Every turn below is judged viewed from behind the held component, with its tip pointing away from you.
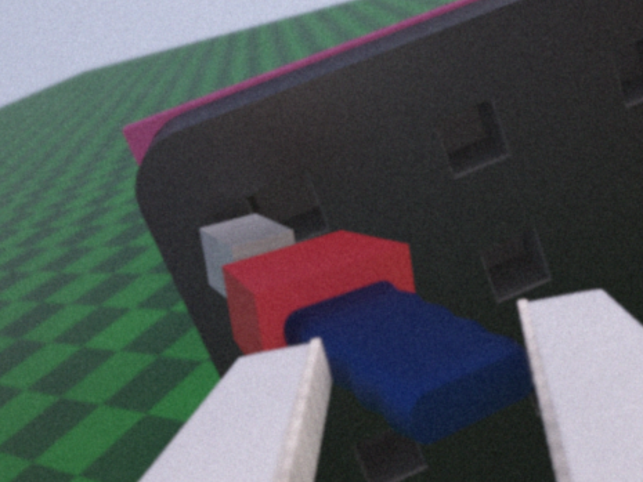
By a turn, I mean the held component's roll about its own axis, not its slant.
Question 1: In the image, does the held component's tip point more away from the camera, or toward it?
away

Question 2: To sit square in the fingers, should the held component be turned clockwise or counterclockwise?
counterclockwise
